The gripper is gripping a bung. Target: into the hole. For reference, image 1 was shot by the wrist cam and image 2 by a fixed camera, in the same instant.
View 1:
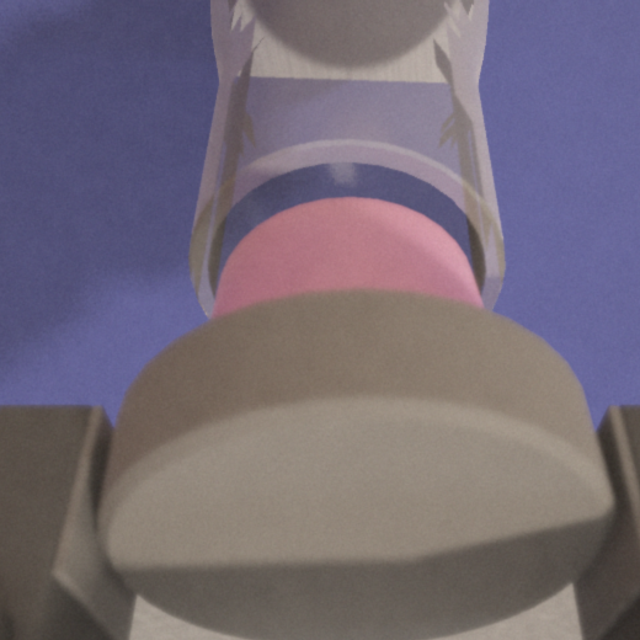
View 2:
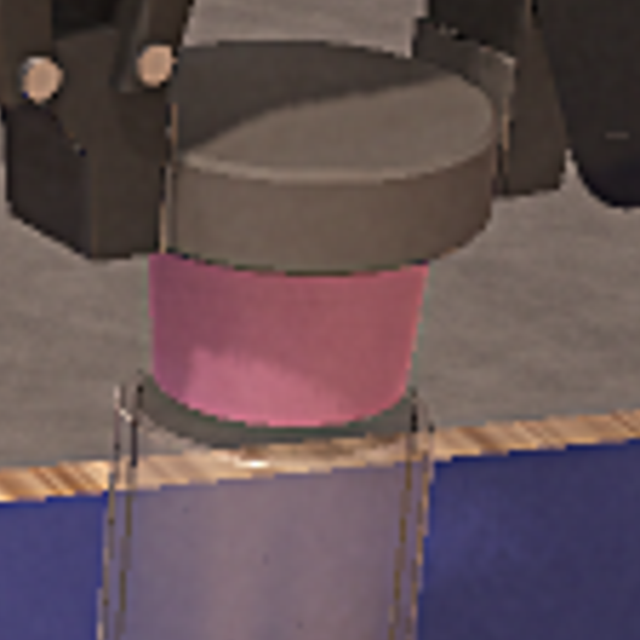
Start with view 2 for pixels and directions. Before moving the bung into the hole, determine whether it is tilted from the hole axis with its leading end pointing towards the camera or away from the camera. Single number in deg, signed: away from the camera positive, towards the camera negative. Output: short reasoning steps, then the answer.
Leading end at [279, 375]
30 mm back along its center line: [296, 136]
If it were straight, that would be at [300, 132]
The difference has a component of 3.3 px towards the camera
At about 2.61 px/mm, that's 3.3 / 2.61 = 1.3 mm
Its rear end leans asin(1.3 / 30) = 2° that way, so its leading end points away from the camera
Answer: 2

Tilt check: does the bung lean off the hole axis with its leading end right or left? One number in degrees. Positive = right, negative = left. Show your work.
Leading end at [279, 375]
30 mm back along its center line: [296, 136]
If it were straight, that would be at [300, 132]
The difference has a component of 3.7 px left
At about 8.59 px/mm, that's 3.7 / 8.59 = 0.4 mm
Its rear end leans asin(0.4 / 30) = 1° that way, so its leading end points right
Answer: 1

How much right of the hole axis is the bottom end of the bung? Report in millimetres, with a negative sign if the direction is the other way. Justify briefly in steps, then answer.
Leading end at [279, 375], hole at [275, 406]
Gap along the axis ≈ 3.9 mm
Pushed straight in, it lands at [276, 406]
Its miss has a component of 0.7 px right
Scale that way ≈ 8.37 px/mm
Offset = 0.7 / 8.37 = 0.1 mm
Answer: 0.1
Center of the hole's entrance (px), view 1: [347, 285]
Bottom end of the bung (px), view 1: [347, 307]
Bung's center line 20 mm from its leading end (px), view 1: [352, 443]
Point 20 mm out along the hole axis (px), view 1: [346, 416]
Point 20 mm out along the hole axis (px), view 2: [289, 246]
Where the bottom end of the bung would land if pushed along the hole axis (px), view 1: [347, 284]
